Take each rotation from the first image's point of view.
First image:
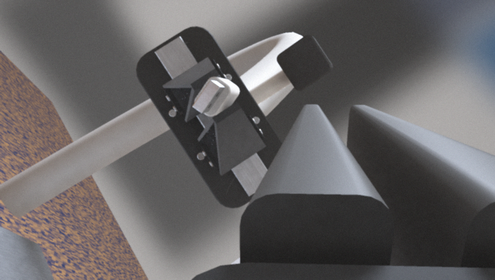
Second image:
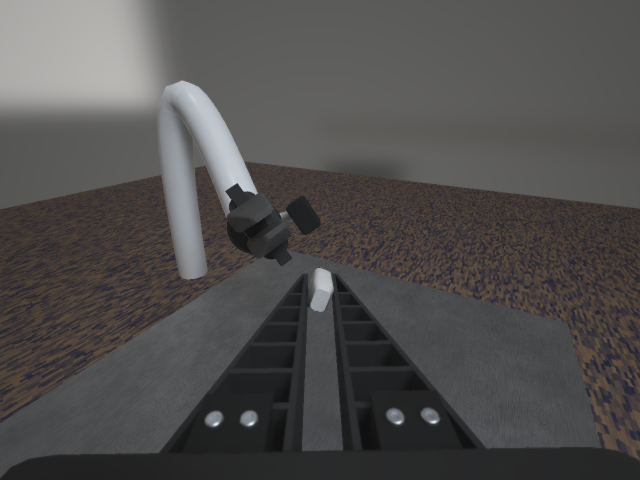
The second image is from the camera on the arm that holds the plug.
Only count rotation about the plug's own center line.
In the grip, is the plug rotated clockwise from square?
no
